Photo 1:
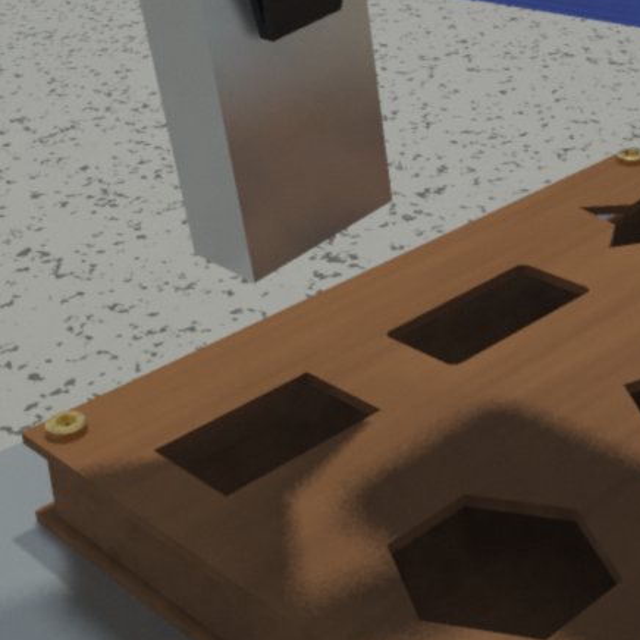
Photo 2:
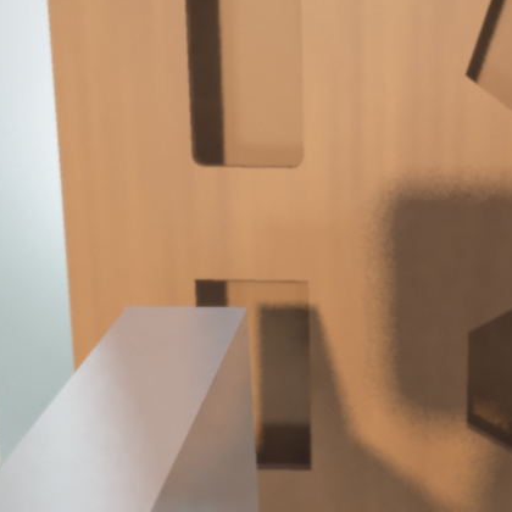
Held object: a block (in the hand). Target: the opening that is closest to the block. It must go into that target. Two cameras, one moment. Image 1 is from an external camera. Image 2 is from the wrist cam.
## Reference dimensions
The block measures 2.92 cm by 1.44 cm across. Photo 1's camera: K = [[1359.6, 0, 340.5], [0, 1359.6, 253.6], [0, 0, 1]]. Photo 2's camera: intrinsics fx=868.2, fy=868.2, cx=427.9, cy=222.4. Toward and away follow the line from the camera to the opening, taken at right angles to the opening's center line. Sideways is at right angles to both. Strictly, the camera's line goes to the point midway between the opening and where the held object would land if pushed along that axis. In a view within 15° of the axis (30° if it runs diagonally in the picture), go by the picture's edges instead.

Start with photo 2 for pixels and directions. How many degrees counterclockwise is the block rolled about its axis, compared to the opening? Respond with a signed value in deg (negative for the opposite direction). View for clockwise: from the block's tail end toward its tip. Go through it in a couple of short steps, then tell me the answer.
Across its tip, its midline runs from (139, 411) to (253, 412)
Matched to the opening, that would run from (139, 411) to (253, 412)
So it's rolled about 0°
Final answer: 0

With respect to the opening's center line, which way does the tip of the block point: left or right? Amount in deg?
5° left

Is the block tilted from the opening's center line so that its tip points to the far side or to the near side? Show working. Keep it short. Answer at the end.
If it were straight, the block would be seen about 28° from end-on
It's seen about 34° from end-on
Its tail end leans 34 - 28 = 6° to the far side, so its tip points to the near side
Final answer: near side

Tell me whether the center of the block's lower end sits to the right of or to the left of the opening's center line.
left

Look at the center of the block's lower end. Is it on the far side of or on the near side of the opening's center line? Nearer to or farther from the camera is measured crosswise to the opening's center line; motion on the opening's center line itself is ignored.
near side

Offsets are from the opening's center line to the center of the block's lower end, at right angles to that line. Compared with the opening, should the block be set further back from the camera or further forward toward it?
Further back

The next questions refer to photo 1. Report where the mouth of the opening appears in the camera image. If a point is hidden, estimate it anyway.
(269, 429)

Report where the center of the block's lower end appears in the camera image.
(295, 227)

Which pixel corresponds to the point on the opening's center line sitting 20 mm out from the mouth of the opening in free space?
(260, 322)

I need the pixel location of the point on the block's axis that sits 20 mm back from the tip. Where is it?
(275, 112)

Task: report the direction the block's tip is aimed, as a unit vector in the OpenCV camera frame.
[0.13, 0.85, 0.52]

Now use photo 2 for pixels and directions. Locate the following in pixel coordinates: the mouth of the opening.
(254, 377)

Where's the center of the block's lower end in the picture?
(196, 412)

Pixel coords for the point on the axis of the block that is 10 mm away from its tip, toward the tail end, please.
(174, 457)

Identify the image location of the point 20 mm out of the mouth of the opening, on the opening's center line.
(225, 428)

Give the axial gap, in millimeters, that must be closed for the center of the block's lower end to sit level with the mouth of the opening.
33.5 mm

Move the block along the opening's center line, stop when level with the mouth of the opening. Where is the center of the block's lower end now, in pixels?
(252, 328)

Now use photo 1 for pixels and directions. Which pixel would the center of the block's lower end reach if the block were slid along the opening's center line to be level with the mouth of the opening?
(307, 409)
